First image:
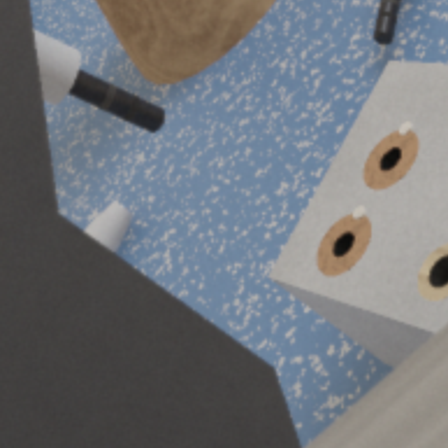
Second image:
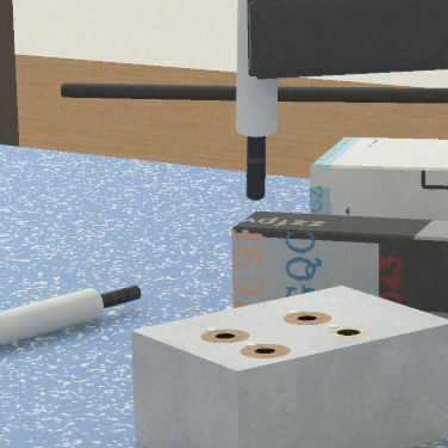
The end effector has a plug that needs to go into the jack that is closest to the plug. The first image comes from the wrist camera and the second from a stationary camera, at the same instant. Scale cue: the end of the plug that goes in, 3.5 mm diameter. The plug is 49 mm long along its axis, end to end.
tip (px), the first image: x=160, y=122
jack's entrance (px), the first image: x=343, y=244
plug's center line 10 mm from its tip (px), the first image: x=93, y=90
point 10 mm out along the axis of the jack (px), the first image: x=289, y=203
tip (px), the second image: x=255, y=198
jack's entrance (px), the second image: x=265, y=351
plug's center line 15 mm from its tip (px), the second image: x=256, y=123
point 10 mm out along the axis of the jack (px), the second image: x=264, y=300
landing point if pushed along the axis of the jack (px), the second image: x=258, y=354
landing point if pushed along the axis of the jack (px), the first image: x=328, y=249

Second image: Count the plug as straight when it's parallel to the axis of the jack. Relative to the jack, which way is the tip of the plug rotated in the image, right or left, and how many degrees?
Left, 2 degrees

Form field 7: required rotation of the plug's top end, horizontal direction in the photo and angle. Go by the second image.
Left, 2°

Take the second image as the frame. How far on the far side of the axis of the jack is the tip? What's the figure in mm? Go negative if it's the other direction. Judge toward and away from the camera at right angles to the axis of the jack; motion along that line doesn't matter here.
-2

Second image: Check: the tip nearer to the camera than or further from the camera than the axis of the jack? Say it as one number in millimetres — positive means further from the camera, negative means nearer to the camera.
-2

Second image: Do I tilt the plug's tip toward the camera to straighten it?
Yes.

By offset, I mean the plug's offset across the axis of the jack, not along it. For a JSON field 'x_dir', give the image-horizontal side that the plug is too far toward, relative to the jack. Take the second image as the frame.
left

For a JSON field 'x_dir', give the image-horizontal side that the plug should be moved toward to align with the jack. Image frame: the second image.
right

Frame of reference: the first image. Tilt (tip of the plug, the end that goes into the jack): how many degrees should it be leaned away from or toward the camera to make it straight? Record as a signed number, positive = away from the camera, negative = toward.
3°

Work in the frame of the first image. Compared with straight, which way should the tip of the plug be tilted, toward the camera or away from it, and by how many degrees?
Away from the camera, 3°

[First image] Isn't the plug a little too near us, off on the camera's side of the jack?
No
